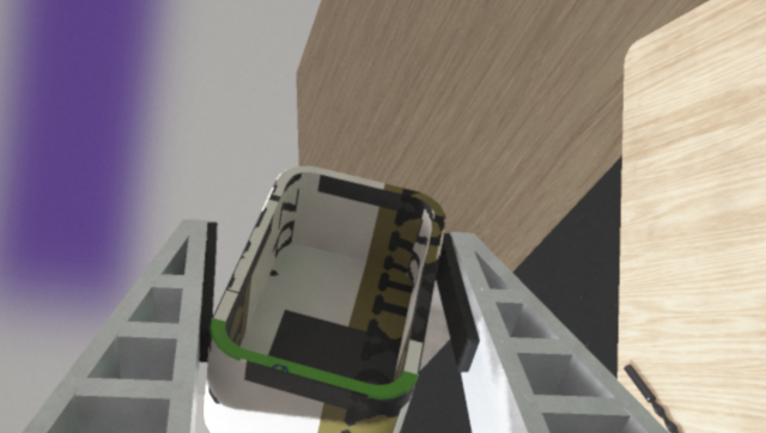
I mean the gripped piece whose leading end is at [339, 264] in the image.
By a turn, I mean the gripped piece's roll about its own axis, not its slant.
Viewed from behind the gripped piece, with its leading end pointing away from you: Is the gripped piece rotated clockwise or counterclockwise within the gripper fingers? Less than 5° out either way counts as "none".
counterclockwise
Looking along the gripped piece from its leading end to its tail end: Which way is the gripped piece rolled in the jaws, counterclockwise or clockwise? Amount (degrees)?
16° clockwise
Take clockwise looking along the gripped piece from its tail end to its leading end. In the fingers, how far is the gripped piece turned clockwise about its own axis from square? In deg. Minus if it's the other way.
-16
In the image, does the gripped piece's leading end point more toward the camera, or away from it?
toward
